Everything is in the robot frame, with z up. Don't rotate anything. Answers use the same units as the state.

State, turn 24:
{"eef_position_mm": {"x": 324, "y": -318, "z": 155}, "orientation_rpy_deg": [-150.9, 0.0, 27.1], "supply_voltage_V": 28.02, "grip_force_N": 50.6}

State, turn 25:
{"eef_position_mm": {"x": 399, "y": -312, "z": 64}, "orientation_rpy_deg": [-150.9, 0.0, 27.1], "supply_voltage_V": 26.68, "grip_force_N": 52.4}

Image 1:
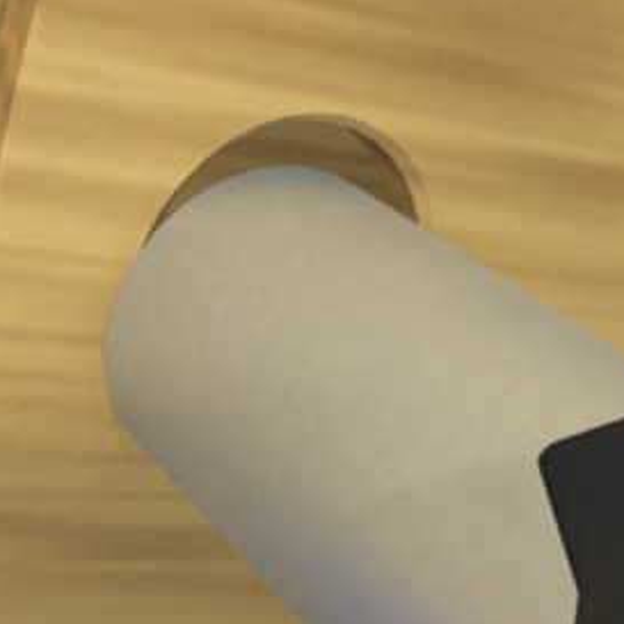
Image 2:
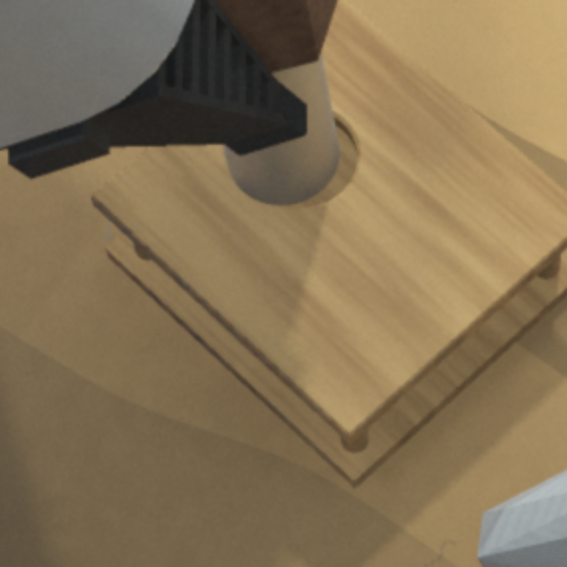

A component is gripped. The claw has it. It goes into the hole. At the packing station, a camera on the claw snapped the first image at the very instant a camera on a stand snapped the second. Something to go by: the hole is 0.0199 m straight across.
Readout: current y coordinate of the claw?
-312
